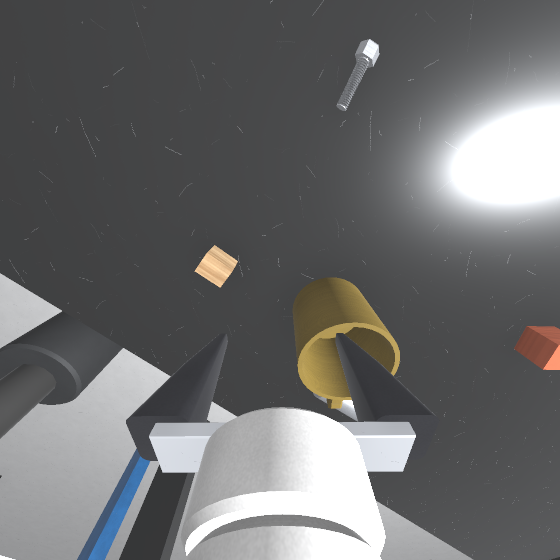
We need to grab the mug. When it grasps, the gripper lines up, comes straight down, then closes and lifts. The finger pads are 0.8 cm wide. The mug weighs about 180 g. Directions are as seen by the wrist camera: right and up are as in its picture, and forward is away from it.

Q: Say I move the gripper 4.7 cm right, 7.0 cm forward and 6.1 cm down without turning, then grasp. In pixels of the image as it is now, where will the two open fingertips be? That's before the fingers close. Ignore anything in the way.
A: (292, 381) and (366, 380)

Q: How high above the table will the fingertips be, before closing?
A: 3.8 cm

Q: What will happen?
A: It's held firmly, and lifts cleanly.
